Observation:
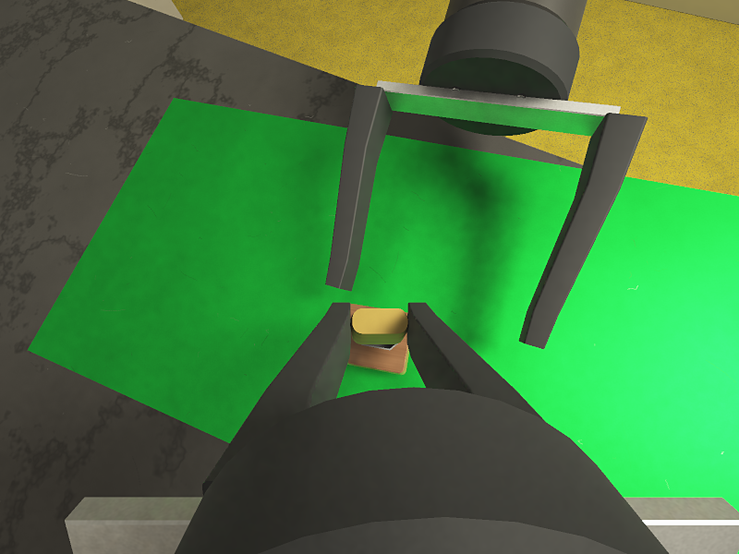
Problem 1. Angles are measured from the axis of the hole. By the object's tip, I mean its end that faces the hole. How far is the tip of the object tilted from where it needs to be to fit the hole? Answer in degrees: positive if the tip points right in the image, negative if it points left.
-10°
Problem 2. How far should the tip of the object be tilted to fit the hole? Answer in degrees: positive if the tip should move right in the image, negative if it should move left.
+10°
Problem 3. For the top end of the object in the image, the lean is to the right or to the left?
right
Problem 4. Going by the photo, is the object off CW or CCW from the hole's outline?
It's off 12° CCW.
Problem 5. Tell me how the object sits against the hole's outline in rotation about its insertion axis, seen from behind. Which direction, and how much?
Counterclockwise, 12 degrees
